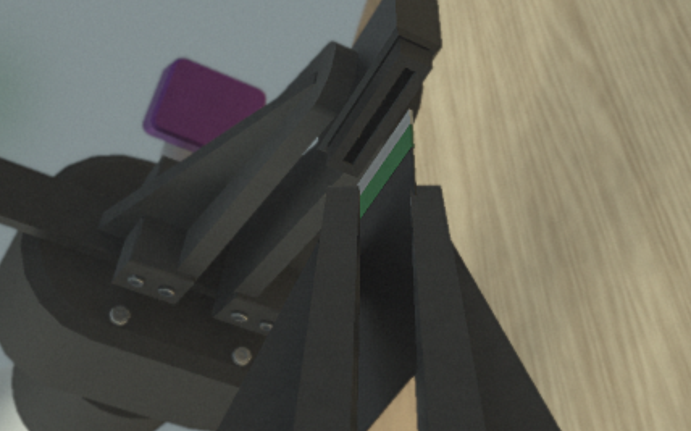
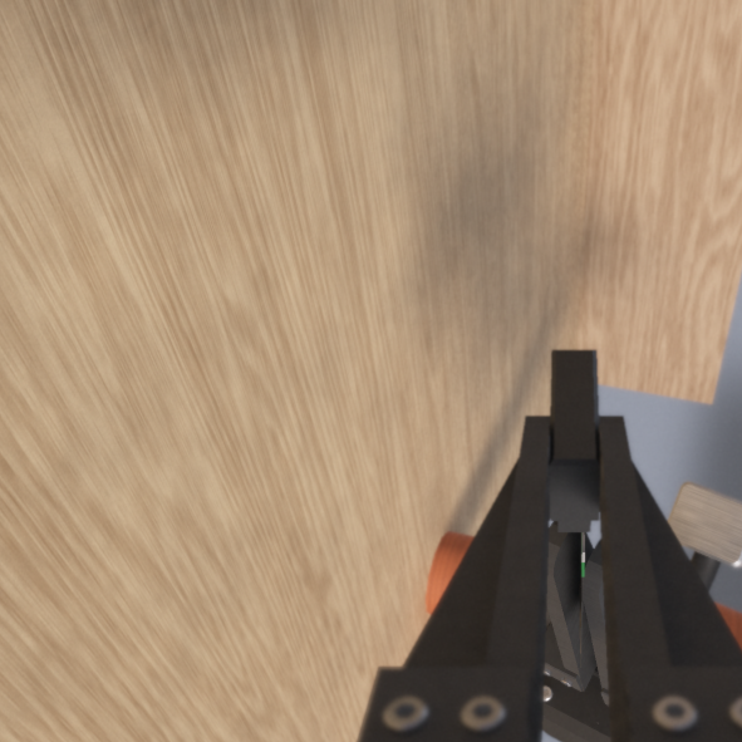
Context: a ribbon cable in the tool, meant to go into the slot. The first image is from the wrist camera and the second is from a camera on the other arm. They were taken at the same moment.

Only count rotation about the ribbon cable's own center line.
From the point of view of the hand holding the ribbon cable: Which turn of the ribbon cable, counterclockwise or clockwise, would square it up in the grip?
counterclockwise
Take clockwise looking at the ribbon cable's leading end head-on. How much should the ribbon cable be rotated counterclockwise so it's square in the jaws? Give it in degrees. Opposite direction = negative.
-29
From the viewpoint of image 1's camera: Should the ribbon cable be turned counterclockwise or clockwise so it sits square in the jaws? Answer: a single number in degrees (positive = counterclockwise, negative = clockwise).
29
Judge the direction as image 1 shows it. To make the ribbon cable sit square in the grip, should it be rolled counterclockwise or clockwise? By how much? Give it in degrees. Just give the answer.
counterclockwise, 29 degrees
